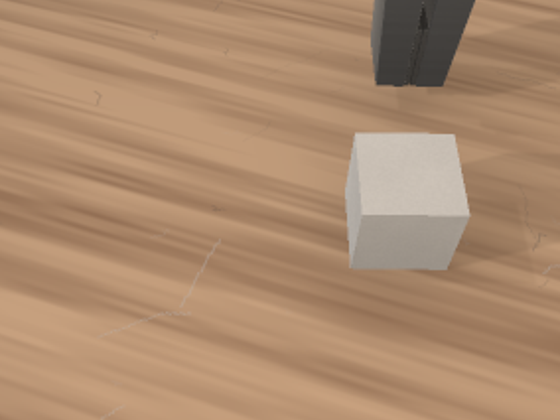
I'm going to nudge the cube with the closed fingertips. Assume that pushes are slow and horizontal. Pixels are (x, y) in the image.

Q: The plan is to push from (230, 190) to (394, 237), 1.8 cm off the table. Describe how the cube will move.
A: It slides, and turns counterclockwise by about 25° (seen from above).
